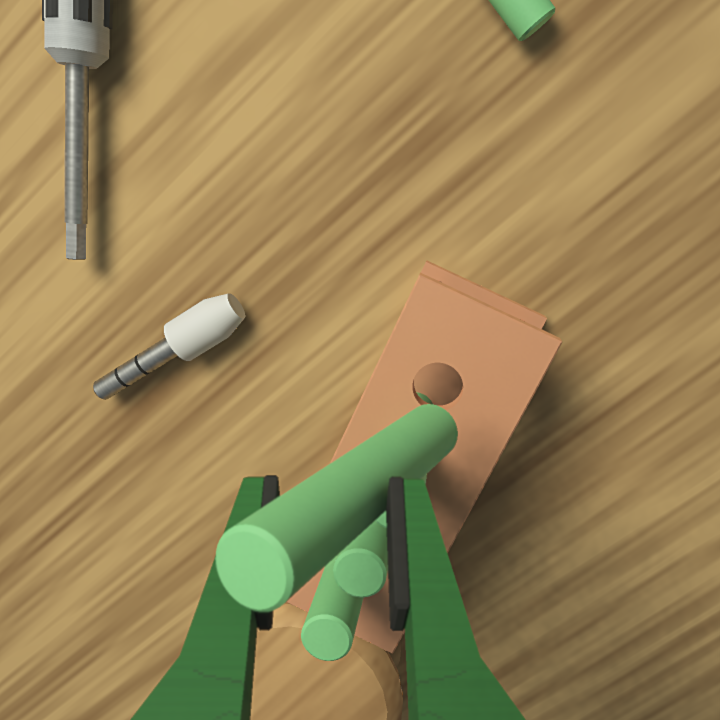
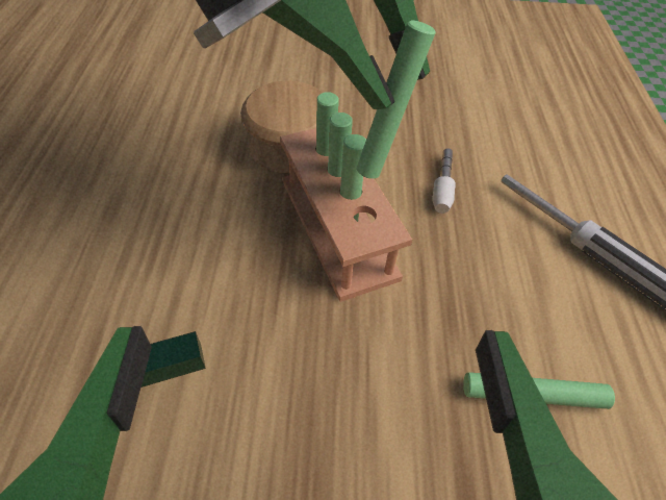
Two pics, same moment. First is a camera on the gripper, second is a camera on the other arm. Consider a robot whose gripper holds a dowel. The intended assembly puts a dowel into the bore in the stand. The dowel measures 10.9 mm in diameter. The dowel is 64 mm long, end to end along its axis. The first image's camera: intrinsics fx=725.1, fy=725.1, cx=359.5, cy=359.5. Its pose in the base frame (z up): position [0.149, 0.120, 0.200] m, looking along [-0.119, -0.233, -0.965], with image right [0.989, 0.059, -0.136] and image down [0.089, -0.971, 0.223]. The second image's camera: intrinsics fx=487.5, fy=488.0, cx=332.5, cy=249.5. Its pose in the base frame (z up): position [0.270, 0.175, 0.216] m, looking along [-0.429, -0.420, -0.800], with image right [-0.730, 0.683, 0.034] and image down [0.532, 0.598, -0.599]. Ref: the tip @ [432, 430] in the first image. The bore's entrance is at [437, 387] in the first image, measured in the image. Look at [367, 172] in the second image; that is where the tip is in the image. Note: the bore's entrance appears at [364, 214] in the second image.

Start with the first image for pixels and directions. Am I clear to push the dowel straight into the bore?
No. Swing the dowel's back end 17° right, pivoting on its tip. Shift the dowel 1 mm toward the camera. Then guide it straight in.
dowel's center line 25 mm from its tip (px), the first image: [381, 469]
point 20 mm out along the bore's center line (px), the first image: [434, 412]
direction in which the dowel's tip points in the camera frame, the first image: [0.42, -0.17, 0.89]
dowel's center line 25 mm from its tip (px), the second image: [386, 122]
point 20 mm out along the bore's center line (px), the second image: [368, 185]
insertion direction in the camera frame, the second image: [-0.03, 0.60, 0.80]
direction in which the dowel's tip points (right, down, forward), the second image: [-0.26, 0.72, 0.64]
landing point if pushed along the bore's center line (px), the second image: [362, 213]
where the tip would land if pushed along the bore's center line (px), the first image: [436, 393]
